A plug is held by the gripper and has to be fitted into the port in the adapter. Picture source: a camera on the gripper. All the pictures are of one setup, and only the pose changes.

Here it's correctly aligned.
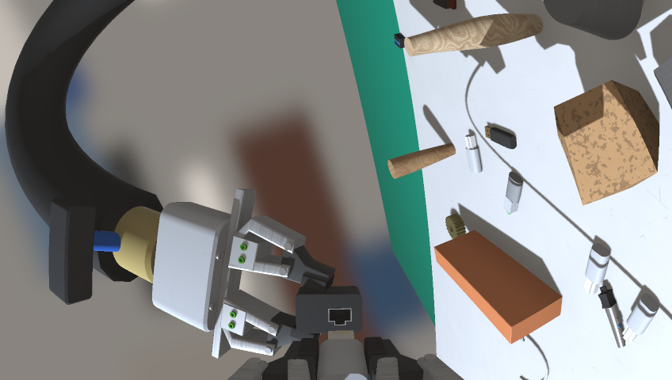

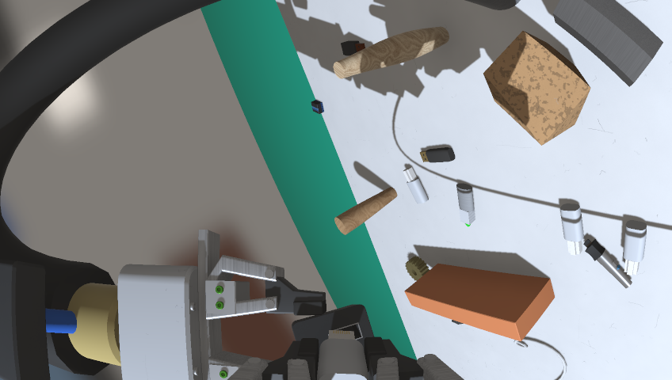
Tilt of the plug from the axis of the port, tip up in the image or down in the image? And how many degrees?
Up, 19°
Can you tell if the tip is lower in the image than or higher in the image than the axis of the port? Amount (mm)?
Lower, 1.1 mm
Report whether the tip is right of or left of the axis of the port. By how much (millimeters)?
Left, 3.8 mm
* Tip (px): x=340, y=336
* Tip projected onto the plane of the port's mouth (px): x=340, y=336
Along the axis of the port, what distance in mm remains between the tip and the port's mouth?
Hard to tell from nearly end-on: probably 0 to 13 mm. A look from the side would settle it.

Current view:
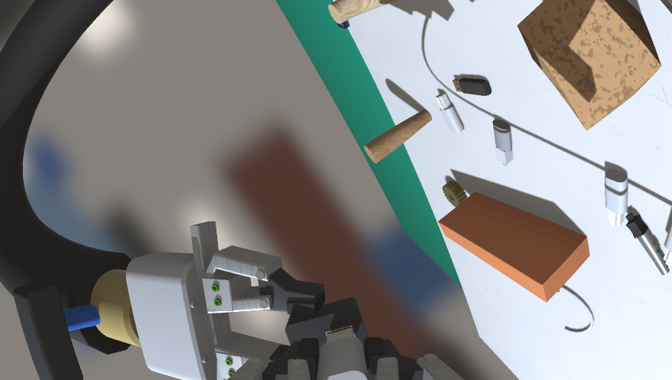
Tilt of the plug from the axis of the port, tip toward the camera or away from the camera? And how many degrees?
0°
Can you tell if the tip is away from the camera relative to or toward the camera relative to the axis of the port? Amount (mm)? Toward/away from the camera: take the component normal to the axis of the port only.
0.0 mm
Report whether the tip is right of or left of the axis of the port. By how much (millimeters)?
Right, 0.1 mm
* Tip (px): x=341, y=336
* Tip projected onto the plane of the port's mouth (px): x=341, y=335
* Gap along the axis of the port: 1.1 mm

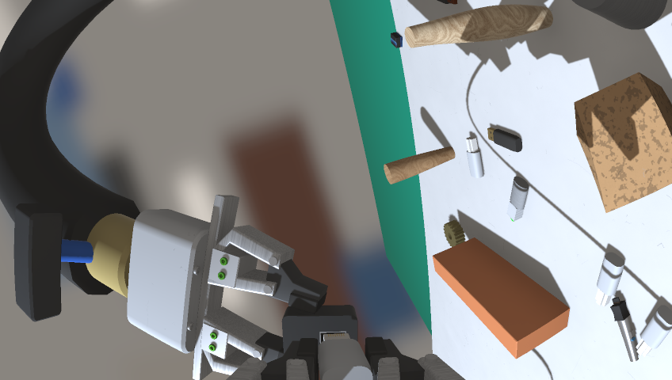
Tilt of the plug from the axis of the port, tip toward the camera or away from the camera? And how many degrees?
Away, 4°
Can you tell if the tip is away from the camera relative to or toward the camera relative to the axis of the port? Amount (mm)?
Toward, 1.7 mm
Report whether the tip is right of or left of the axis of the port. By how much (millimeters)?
Right, 1.3 mm
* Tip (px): x=335, y=340
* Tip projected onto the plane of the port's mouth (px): x=335, y=335
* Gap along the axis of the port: 5.4 mm

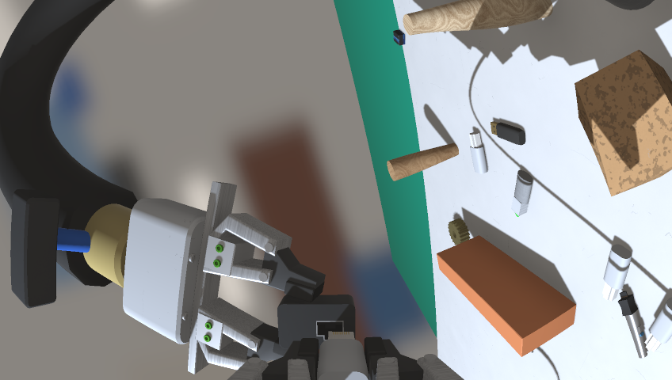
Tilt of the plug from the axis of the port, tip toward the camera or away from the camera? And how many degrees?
0°
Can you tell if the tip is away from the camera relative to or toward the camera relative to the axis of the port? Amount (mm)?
Away, 4.3 mm
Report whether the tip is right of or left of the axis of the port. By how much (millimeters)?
Right, 5.1 mm
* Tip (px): x=340, y=337
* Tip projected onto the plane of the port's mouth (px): x=340, y=336
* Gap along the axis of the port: 1.2 mm

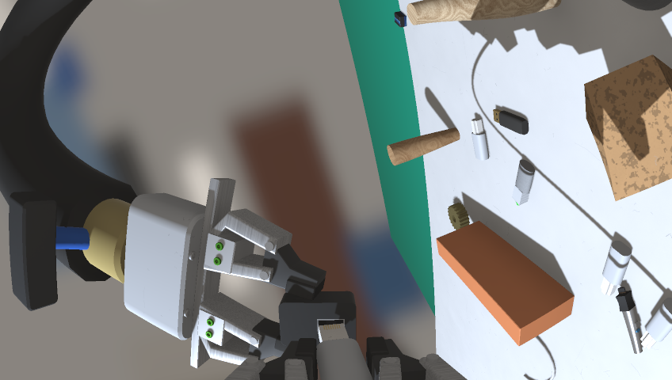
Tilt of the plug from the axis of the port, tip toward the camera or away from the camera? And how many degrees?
Toward, 10°
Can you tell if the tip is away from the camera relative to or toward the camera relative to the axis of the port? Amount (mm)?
0.0 mm
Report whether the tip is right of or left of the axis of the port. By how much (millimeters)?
0.0 mm
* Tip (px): x=331, y=330
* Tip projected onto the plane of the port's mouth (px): x=331, y=326
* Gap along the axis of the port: 3.9 mm
